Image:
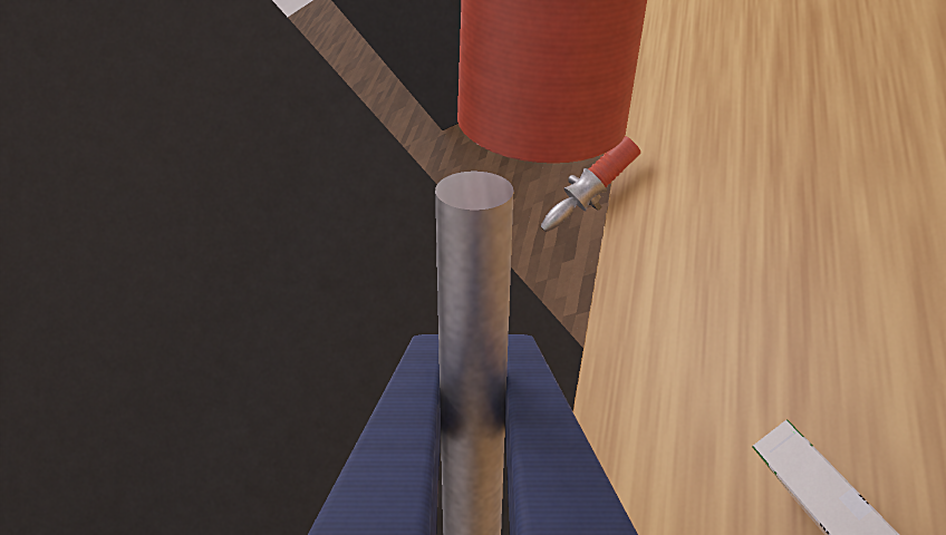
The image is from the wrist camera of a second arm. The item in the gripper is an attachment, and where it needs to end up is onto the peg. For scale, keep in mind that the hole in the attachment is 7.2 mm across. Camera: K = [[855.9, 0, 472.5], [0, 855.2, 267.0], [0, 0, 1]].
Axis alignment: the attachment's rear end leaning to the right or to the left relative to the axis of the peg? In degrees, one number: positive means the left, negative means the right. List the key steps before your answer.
Leading end at [541, 123]
10 mm back along its center line: [552, 8]
If it were straight, that would be at [547, 7]
The difference has a component of 4.7 px to the right
At about 12.76 px/mm, that's 4.7 / 12.76 = 0.4 mm
Its rear end leans asin(0.4 / 10) = 2° that way, so its leading end points to the left
Answer: -2
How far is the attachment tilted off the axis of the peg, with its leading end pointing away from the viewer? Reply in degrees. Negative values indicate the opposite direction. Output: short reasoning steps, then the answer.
Leading end at [541, 123]
10 mm back along its center line: [552, 8]
If it were straight, that would be at [547, 7]
The difference has a component of 0.8 px toward the viewer
At about 4.07 px/mm, that's 0.8 / 4.07 = 0.2 mm
Its rear end leans asin(0.2 / 10) = 1° that way, so its leading end points away from the viewer
Answer: 1
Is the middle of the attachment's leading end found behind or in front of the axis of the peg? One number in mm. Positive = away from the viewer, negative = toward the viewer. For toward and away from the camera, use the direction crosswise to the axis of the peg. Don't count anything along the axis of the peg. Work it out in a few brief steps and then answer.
Leading end at [541, 123], peg at [474, 189]
Gap along the axis ≈ 4.7 mm
Pushed straight on, it lands at [538, 172]
Its miss has a component of 19.2 px away from the viewer
Scale that way ≈ 5.58 px/mm
Offset = 19.2 / 5.58 = 3.4 mm
Answer: 3.4
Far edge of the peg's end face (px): [476, 171]
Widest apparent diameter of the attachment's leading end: 168 px
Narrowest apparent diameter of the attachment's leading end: 75 px
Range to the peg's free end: 7.3 cm
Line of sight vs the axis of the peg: 60°
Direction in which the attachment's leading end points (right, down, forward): [-0.04, 0.81, 0.59]
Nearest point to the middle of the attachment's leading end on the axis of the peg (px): [474, 140]
